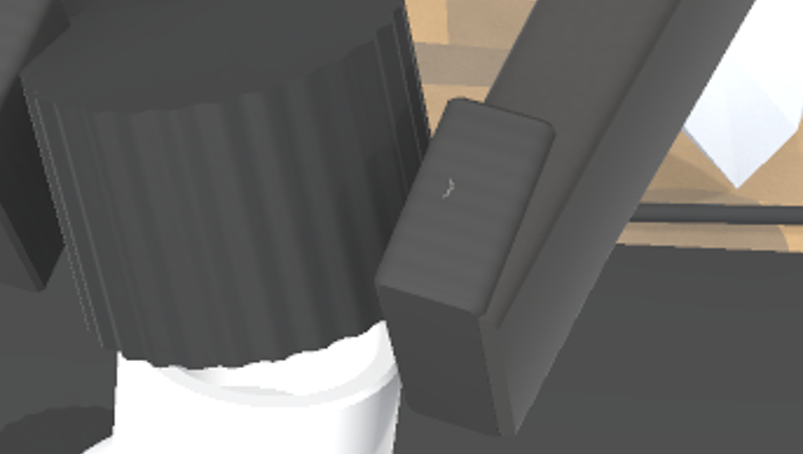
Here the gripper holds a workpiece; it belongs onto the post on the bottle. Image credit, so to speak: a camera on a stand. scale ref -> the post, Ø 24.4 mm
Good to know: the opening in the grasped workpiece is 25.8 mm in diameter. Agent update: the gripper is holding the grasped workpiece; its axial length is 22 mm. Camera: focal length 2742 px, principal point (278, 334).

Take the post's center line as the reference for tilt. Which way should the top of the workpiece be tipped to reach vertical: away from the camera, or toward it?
toward
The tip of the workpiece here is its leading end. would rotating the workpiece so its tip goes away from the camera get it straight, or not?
yes
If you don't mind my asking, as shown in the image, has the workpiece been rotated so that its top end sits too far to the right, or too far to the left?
Its top end sits 17° too far to the left.
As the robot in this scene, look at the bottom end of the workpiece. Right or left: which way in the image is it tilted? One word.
right
